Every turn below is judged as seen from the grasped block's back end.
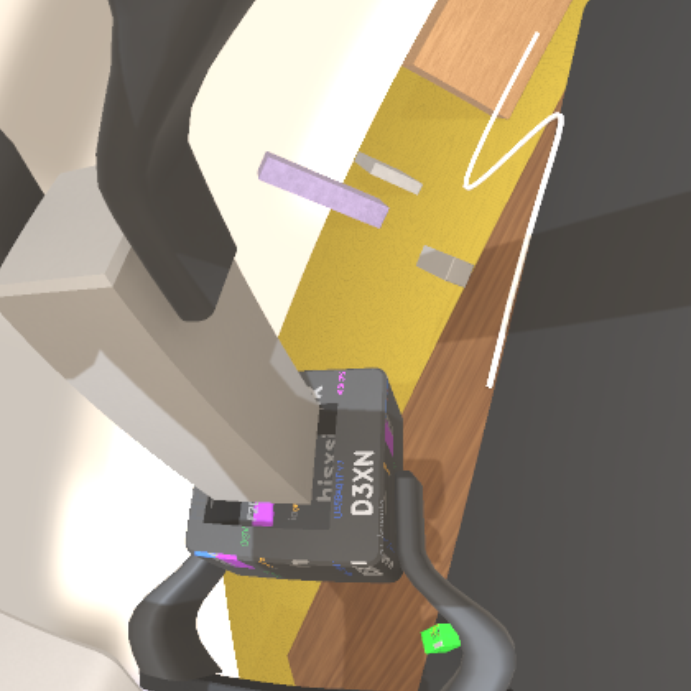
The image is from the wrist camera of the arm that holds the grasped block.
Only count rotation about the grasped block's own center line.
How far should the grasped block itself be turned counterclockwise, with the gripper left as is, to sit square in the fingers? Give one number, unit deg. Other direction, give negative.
-3.1
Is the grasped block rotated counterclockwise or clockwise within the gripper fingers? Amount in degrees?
3.1 degrees counterclockwise
